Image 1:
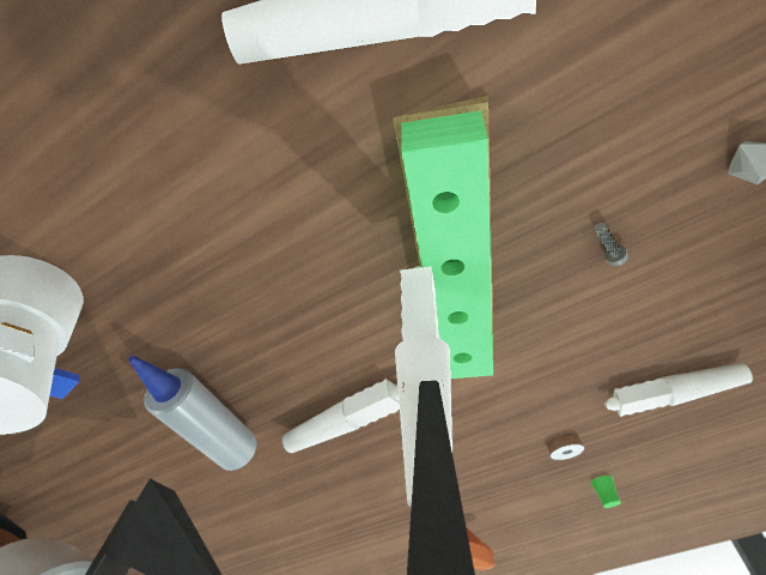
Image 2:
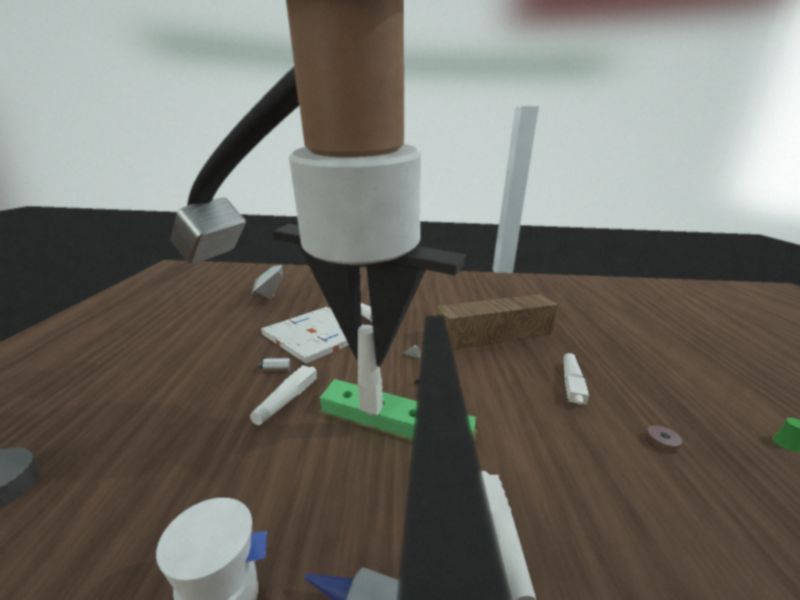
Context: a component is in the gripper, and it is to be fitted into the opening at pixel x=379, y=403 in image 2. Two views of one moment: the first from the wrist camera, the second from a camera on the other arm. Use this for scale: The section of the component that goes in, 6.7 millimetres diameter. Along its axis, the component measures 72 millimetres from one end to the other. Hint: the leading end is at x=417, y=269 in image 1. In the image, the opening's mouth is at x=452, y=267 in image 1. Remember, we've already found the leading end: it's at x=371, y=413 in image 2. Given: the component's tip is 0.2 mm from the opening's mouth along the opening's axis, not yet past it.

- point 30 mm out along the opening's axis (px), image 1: x=461, y=344
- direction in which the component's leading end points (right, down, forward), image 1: [0.01, -0.75, 0.66]
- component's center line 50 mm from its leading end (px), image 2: x=368, y=358
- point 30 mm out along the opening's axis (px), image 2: x=377, y=372
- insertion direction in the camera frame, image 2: [0.01, 0.87, 0.50]
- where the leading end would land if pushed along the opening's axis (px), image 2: x=371, y=413
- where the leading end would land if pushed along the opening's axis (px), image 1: x=417, y=269

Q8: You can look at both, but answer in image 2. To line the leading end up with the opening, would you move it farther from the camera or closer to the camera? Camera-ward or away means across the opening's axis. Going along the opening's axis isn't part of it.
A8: farther

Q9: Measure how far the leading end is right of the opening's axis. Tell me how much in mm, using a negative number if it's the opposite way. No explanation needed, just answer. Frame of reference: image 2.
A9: -6

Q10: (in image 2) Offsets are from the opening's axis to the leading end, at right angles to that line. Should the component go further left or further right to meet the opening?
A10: right
